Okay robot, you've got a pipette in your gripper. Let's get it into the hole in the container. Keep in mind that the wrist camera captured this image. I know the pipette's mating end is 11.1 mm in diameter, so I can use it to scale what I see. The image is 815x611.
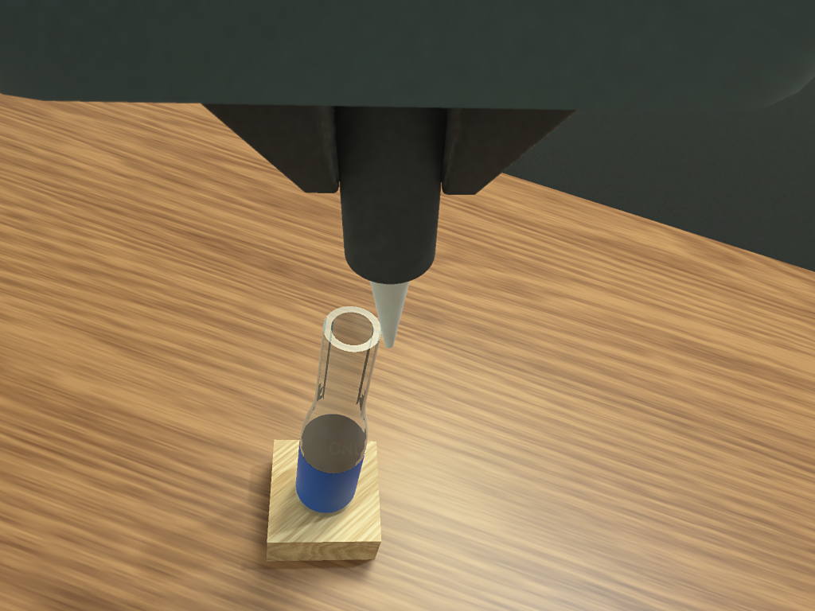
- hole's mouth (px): [352, 328]
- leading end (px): [389, 344]
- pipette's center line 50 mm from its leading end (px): [390, 189]
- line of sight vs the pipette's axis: 36.2°
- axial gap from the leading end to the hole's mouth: 0.0081 m
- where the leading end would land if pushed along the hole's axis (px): [384, 363]
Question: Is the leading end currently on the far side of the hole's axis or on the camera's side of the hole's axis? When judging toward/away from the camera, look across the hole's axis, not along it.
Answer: camera's side
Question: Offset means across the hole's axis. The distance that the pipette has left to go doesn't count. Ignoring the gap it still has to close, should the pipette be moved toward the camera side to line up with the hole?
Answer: No
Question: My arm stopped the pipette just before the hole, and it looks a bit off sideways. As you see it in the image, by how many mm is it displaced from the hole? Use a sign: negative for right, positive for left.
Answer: -10.2 mm
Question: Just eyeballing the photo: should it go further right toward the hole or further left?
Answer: It should go further left.
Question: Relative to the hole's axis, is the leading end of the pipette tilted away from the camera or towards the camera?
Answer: away
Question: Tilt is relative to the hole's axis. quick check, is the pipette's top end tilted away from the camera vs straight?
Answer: no
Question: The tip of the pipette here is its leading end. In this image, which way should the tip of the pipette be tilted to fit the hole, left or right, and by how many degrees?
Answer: Left, 8.0 degrees
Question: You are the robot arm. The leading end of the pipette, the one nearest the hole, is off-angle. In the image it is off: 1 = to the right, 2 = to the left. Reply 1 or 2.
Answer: 1
